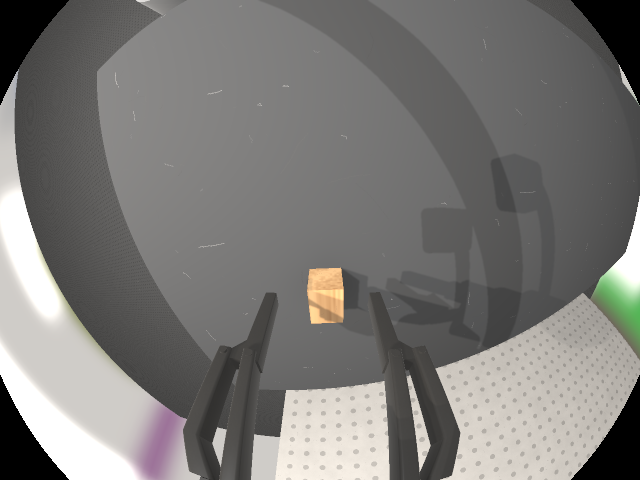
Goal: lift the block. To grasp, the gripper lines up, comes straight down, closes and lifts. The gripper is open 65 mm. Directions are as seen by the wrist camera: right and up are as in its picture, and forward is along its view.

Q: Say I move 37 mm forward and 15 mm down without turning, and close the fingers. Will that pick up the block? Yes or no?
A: Yes
